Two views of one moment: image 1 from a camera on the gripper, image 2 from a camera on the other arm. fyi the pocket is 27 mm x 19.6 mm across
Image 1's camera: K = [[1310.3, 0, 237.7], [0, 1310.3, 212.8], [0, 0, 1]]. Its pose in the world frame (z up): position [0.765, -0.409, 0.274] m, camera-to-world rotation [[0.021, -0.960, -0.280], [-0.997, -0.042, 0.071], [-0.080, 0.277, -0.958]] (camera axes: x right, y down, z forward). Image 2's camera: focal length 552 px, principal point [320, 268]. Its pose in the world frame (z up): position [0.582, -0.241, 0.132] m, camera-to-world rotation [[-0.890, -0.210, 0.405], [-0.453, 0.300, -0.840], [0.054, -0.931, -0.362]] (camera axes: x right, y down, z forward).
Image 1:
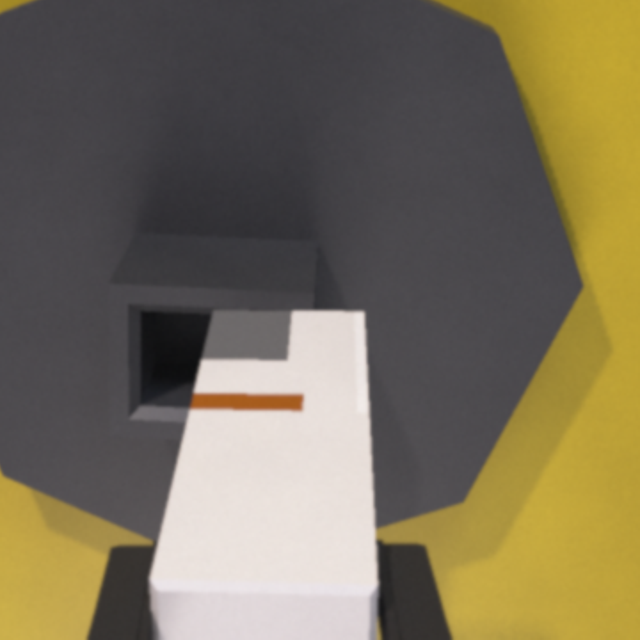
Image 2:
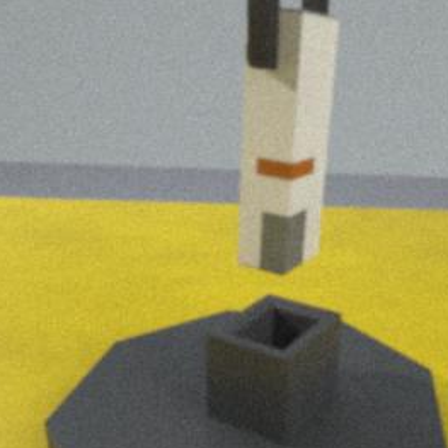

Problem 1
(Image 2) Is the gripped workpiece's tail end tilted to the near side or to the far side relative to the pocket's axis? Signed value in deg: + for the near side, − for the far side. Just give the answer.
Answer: 1
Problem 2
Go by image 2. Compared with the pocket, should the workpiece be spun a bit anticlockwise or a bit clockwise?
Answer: clockwise
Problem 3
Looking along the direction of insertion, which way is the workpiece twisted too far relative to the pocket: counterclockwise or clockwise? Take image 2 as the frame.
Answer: counterclockwise
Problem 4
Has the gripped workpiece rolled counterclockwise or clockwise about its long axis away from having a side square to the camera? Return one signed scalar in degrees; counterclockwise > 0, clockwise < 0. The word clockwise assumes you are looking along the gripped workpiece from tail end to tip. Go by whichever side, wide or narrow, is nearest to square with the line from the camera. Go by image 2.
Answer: -27
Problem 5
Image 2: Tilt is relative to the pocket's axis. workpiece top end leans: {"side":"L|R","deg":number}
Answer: {"side":"R","deg":2}
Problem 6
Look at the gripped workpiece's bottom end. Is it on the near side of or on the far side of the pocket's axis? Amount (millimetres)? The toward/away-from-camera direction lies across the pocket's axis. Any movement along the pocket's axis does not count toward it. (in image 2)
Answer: far side, 17.9 mm
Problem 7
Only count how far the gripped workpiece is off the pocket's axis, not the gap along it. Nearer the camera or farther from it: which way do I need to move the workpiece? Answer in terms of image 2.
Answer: Nearer the camera.
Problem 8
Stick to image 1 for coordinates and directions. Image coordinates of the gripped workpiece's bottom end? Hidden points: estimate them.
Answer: [289, 358]
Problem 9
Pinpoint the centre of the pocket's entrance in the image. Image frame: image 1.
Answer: [209, 366]
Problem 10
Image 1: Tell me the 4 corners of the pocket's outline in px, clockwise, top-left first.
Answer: [138, 314], [282, 321], [279, 417], [138, 410]
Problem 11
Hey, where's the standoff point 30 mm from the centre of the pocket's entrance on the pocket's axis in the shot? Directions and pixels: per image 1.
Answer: [191, 436]
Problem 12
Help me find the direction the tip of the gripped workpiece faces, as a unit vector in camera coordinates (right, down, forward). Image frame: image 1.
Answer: [0.07, -0.31, 0.95]
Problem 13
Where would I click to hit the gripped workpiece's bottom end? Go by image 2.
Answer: [278, 260]
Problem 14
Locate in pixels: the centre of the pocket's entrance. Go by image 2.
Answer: [277, 322]
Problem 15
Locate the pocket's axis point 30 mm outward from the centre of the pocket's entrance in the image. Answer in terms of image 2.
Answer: [279, 239]
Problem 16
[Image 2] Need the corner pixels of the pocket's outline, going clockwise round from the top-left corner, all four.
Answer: [230, 331], [273, 302], [320, 315], [281, 347]
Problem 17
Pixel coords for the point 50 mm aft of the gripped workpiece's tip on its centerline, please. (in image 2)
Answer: [288, 119]
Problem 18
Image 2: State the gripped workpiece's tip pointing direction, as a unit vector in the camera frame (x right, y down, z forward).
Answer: [-0.09, 0.93, 0.37]
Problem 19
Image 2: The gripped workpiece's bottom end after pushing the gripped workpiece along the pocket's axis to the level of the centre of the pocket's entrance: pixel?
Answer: [277, 300]
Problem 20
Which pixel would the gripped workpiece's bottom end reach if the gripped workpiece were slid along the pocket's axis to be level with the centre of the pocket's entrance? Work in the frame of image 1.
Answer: [292, 324]
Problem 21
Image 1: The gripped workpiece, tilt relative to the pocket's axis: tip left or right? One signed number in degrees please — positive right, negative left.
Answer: -1
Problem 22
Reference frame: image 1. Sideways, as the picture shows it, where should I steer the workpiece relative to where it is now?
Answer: Further left
